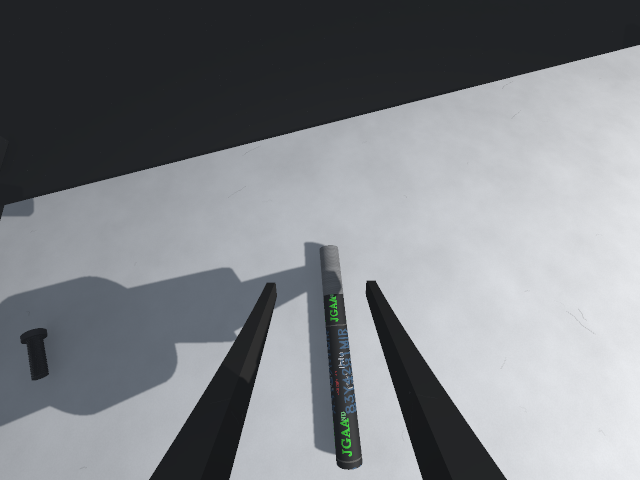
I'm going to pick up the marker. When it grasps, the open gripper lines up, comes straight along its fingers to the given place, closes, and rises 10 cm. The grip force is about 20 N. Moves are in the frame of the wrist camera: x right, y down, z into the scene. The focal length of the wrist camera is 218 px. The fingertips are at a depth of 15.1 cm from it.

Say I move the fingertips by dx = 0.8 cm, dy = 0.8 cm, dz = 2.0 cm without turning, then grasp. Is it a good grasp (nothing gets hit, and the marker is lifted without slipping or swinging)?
Yes

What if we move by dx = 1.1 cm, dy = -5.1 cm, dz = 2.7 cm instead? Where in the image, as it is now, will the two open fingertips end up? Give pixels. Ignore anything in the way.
(296, 218) and (372, 216)

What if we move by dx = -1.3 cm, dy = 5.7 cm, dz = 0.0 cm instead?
(258, 371) and (347, 369)
